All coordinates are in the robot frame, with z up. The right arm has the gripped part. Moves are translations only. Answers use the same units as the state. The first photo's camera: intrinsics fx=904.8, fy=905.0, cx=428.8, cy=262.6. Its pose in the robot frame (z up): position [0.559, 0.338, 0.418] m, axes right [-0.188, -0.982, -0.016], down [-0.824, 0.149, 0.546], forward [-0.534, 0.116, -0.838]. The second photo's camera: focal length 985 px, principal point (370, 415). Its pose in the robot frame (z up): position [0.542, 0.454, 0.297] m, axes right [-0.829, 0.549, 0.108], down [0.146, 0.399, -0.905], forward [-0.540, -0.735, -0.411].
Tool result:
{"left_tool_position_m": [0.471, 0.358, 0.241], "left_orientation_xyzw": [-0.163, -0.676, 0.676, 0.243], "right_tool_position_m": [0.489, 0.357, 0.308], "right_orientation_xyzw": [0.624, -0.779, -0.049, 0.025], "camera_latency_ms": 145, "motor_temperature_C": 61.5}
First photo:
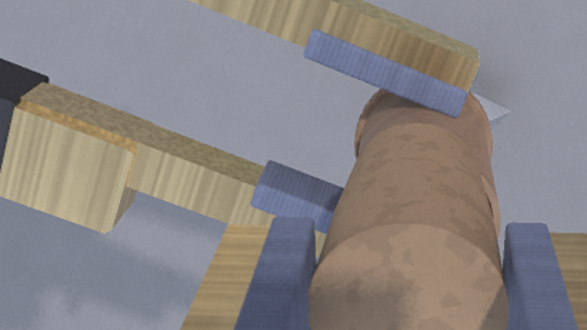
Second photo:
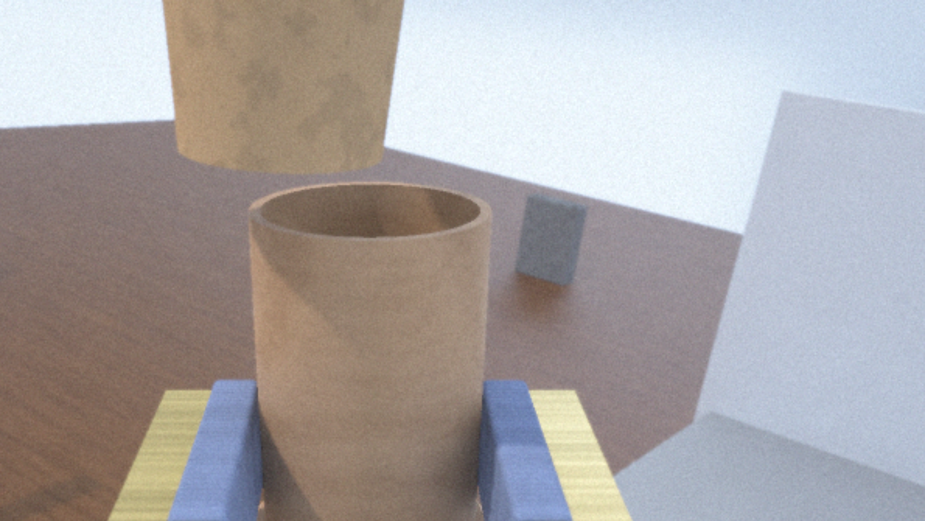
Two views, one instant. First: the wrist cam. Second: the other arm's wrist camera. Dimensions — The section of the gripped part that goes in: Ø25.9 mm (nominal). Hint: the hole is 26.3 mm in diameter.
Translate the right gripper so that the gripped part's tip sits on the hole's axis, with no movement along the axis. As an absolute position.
[0.478, 0.358, 0.309]

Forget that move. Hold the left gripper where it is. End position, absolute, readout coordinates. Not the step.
[0.471, 0.358, 0.241]
